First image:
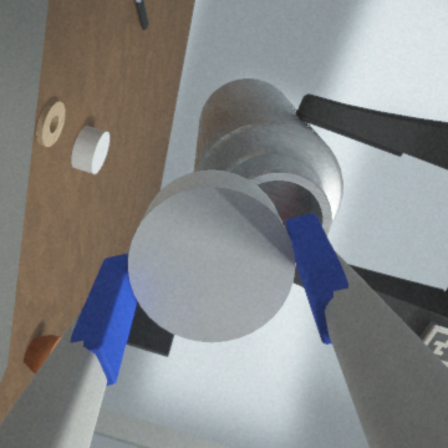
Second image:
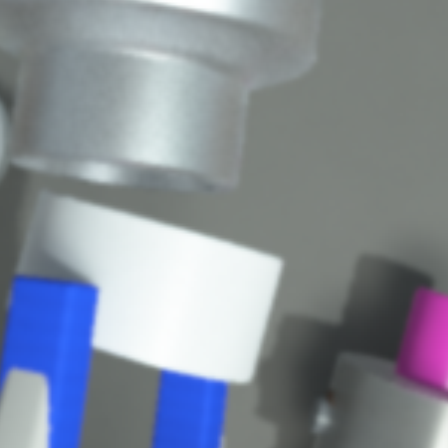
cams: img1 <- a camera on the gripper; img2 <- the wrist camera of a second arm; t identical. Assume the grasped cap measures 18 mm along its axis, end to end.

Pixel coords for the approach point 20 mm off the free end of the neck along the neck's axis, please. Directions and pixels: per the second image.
x=101, y=324
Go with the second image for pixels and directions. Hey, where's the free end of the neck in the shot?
x=121, y=176
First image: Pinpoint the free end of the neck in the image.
x=276, y=223
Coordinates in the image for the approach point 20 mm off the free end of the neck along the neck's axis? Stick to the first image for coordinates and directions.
x=288, y=264
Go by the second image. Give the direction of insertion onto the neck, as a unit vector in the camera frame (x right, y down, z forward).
[0.13, -0.98, 0.18]
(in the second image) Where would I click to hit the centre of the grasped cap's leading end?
x=161, y=224
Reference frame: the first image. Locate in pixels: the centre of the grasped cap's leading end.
x=211, y=238
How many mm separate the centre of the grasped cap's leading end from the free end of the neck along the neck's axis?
5 mm
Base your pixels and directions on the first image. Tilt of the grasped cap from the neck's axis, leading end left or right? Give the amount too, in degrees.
1 degree left
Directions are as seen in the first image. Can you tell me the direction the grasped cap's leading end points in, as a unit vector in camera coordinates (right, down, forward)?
[0.00, -0.20, 0.98]
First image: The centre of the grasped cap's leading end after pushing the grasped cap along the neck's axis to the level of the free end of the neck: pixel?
x=211, y=229
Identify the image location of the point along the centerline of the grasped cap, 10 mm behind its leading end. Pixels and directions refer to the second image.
x=143, y=288
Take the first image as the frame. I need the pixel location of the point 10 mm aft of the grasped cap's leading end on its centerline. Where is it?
x=211, y=253
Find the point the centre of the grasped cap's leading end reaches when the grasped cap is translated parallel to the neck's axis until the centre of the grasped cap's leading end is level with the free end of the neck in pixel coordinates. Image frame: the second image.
x=165, y=192
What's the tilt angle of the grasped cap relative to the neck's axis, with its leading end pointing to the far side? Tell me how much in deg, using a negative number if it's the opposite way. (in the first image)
9
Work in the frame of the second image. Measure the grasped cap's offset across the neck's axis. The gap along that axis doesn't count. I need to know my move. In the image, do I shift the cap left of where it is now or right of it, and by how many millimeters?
Left of it, 7 mm
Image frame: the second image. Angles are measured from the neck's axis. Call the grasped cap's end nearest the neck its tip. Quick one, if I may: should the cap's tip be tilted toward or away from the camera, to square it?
Away
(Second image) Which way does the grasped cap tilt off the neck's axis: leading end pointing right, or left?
Right
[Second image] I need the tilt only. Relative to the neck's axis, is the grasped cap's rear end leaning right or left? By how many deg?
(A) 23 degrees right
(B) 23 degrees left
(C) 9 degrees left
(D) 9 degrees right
C
